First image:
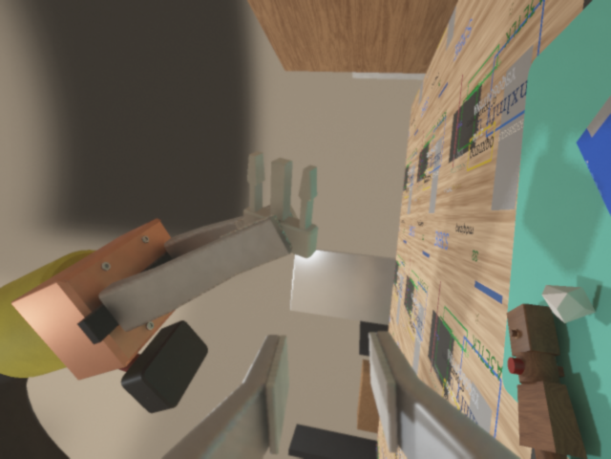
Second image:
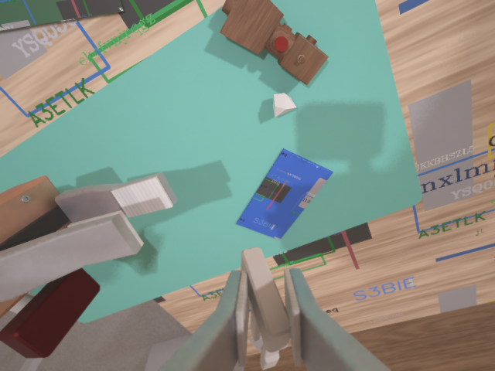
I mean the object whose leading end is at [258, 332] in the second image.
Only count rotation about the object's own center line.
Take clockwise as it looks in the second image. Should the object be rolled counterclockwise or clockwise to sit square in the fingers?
Clockwise
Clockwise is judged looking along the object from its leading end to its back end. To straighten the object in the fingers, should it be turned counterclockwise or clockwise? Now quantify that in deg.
Counterclockwise, 17 degrees
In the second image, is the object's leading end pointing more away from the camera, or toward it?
Away
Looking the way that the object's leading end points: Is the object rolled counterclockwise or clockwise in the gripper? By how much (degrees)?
Counterclockwise, 17 degrees
